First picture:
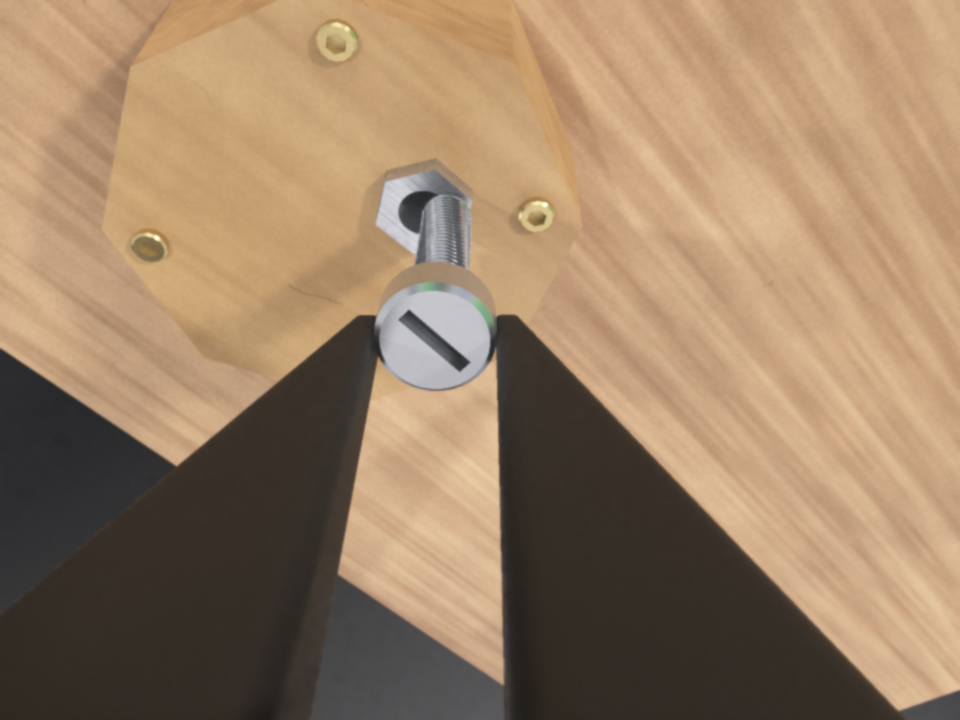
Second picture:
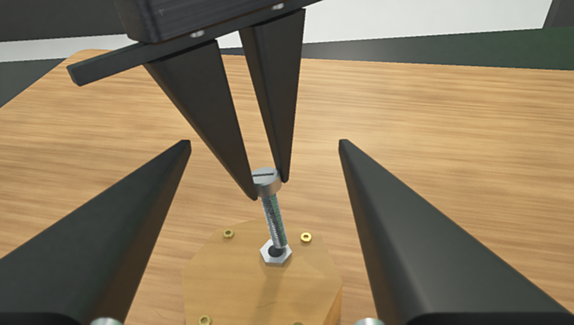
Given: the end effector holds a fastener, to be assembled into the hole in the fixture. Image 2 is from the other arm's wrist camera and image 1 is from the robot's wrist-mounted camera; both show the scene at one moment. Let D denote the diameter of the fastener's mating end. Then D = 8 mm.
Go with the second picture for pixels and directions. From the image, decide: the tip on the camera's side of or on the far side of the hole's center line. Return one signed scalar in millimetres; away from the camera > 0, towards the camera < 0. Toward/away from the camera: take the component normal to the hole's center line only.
2.7
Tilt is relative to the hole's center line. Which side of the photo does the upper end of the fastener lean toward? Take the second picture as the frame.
The left.
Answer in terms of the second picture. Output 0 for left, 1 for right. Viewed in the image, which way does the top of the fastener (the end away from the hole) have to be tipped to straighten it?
1
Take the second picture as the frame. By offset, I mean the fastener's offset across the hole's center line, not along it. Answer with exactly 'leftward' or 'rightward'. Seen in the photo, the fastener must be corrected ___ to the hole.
leftward
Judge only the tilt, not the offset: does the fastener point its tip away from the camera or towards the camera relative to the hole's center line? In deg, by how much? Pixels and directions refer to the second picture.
Towards, 10 degrees
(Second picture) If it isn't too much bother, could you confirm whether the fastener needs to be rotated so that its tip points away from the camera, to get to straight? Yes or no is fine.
Yes
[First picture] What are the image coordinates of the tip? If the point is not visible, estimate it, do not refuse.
(446, 216)
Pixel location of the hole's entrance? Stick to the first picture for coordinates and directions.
(423, 213)
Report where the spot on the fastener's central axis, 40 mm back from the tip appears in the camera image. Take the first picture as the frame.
(435, 330)
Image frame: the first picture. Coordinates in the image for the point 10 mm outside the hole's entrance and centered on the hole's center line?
(420, 247)
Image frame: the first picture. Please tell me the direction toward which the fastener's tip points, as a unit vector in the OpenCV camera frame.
[0.01, -0.49, 0.87]
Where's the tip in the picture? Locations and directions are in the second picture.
(280, 243)
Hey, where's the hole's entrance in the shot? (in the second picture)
(275, 250)
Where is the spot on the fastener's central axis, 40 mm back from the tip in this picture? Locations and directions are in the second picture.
(264, 180)
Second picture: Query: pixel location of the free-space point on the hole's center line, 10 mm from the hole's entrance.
(274, 238)
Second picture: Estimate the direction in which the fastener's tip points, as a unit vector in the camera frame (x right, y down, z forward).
[0.19, 0.85, 0.50]
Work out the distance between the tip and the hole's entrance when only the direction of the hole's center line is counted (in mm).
2.1 mm
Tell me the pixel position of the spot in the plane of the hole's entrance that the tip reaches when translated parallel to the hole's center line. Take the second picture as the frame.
(280, 246)
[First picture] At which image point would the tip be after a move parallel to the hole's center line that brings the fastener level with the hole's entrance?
(447, 209)
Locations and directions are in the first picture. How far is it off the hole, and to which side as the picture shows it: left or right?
3.8 mm to the right
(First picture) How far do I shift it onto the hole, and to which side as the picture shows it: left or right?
3.8 mm to the left
